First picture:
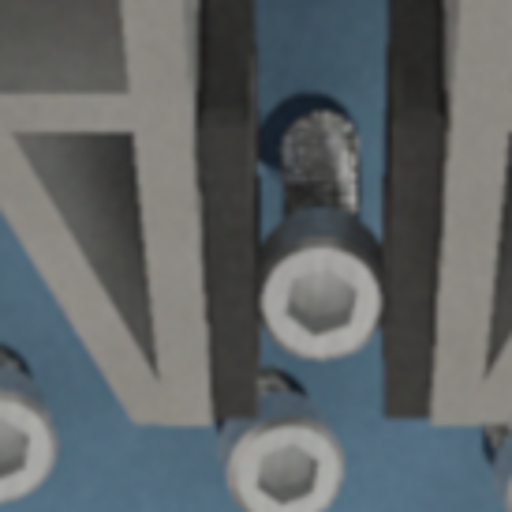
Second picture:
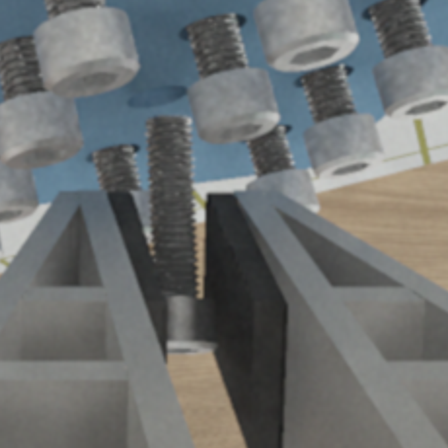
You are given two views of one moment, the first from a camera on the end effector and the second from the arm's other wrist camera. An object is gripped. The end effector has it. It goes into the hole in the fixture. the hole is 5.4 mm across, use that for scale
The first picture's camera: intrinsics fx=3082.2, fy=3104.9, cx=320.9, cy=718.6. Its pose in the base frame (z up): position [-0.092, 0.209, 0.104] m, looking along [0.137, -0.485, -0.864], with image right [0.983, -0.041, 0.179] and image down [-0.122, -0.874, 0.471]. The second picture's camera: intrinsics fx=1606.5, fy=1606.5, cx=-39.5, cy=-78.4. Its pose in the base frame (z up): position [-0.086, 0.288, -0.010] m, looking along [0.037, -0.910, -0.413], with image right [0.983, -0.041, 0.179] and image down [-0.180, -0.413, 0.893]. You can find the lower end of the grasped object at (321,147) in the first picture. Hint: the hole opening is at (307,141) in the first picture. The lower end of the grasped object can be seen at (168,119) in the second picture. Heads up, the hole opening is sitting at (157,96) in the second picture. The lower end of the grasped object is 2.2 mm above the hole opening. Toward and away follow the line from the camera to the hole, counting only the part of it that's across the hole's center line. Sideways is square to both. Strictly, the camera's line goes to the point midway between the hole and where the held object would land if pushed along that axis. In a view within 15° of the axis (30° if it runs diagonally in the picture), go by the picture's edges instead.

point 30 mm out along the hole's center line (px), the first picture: (426,354)
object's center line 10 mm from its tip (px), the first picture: (321,225)
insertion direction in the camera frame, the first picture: [-0.18, -0.47, 0.86]
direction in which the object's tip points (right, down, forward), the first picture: [0.00, -0.54, 0.84]
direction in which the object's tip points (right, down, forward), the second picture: [0.00, -0.93, 0.36]
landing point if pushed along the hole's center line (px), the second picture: (162,94)
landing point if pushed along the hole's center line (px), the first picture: (313,133)
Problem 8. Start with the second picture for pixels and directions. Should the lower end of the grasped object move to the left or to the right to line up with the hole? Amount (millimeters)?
0.4 mm left
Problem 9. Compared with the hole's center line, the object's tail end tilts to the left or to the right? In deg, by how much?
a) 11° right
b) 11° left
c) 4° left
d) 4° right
b
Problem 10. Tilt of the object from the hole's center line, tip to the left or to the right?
right
